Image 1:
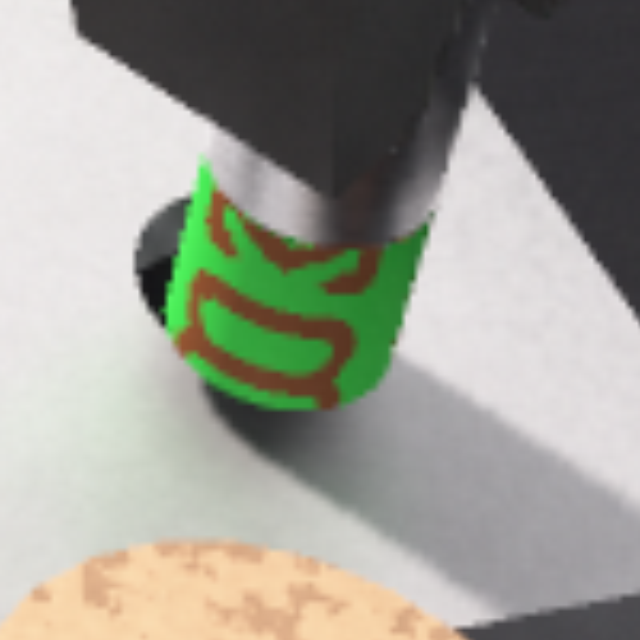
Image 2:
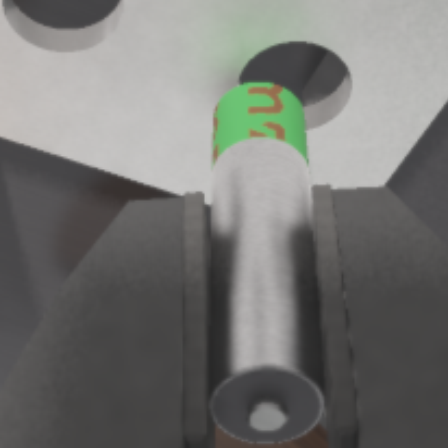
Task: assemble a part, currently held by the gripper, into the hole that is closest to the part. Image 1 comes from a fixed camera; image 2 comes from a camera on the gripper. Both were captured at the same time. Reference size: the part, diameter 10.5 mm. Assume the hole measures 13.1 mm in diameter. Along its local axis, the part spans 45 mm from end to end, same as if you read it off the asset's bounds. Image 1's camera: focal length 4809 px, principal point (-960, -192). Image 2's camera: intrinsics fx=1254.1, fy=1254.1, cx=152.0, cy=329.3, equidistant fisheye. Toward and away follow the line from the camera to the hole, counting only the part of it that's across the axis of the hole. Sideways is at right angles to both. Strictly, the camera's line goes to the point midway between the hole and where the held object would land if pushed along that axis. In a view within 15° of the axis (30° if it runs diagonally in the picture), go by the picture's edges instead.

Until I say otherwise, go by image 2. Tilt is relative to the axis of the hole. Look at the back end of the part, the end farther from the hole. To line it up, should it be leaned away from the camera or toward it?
Away

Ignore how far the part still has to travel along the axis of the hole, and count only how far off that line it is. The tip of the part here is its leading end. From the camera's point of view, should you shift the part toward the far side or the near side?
The near side

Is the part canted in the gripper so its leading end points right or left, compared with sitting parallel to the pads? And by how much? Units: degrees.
right, 1°

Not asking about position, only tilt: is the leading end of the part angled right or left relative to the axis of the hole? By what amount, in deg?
right, 1°
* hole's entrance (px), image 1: (271, 287)
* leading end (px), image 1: (276, 334)
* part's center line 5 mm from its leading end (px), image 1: (297, 258)
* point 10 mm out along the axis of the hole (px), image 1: (327, 142)
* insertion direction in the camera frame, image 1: [-0.09, 0.74, 0.66]
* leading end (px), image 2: (258, 118)
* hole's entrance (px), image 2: (294, 87)
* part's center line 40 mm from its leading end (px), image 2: (266, 375)
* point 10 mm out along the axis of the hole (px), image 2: (300, 144)
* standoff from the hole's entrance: 2.0 mm
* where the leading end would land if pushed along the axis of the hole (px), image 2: (257, 107)
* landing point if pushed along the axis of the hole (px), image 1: (265, 363)
